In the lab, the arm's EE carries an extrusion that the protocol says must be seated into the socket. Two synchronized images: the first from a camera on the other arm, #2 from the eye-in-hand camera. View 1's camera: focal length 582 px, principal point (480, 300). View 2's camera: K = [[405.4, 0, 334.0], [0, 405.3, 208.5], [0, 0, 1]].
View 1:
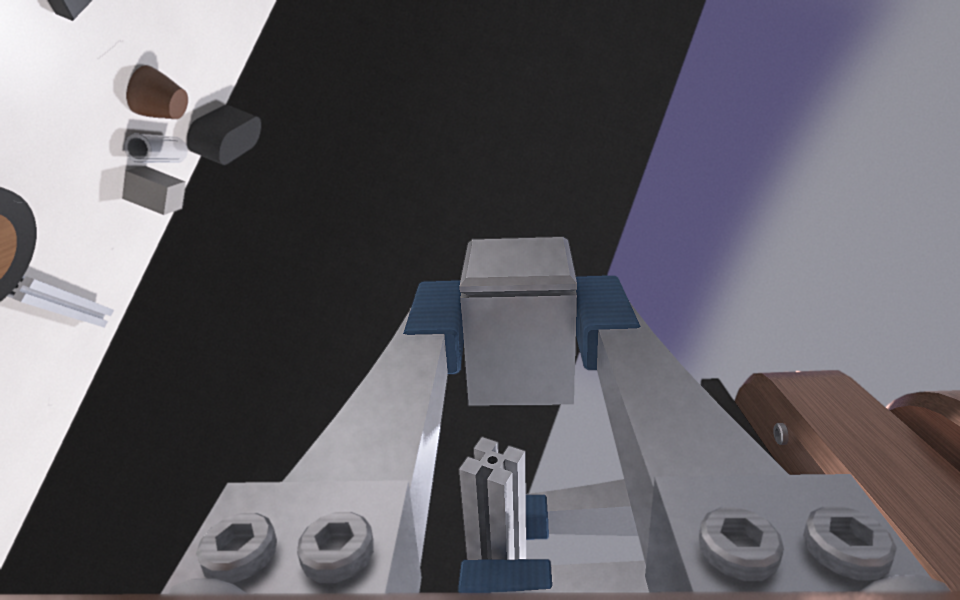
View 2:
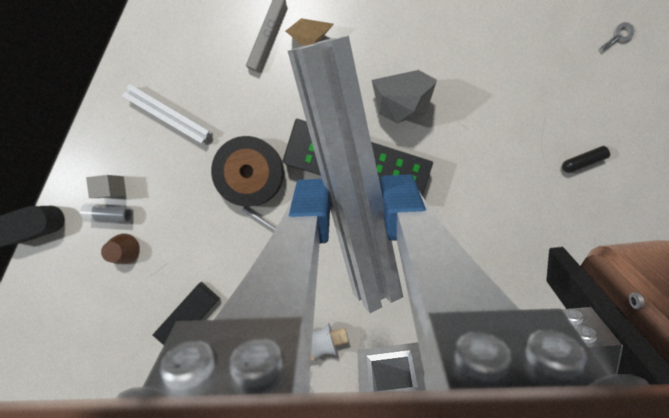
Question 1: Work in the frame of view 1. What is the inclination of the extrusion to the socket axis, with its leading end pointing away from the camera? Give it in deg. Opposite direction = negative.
-3

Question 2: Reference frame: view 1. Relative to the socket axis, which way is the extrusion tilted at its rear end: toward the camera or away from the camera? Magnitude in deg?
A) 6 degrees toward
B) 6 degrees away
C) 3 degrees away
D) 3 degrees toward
C

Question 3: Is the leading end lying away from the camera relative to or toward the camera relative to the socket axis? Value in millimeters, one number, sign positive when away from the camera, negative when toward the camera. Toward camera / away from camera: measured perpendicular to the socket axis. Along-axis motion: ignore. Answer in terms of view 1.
0.4

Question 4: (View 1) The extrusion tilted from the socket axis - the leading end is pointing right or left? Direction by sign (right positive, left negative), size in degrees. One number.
0

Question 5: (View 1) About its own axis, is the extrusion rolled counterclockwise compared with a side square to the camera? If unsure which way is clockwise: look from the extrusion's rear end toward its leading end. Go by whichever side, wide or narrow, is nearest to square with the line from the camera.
Yes

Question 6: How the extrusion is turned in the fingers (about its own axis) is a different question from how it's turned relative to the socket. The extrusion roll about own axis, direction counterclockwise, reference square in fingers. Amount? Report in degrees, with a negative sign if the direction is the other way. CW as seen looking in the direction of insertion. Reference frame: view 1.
24

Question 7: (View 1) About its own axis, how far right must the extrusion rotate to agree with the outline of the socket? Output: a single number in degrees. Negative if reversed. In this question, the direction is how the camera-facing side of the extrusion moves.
24

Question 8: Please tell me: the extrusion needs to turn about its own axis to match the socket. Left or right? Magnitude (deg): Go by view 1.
Right, 24 degrees
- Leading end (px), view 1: (492, 460)
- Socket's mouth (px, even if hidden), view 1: (520, 374)
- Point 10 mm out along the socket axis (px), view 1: (521, 417)
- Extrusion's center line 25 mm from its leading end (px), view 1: (496, 540)
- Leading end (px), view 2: (377, 295)
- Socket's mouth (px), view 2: (390, 370)
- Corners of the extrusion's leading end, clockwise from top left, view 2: (353, 294), (384, 279), (403, 297), (369, 313)
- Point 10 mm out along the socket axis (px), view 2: (385, 343)
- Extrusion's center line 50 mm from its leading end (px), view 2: (333, 112)
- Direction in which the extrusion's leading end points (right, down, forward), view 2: [0.24, 0.88, 0.41]
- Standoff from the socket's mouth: 21.0 mm
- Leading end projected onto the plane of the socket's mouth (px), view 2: (388, 353)
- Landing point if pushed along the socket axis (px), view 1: (487, 374)

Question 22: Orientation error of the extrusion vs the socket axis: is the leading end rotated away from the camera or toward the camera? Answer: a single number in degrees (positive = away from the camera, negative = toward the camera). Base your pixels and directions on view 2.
-1
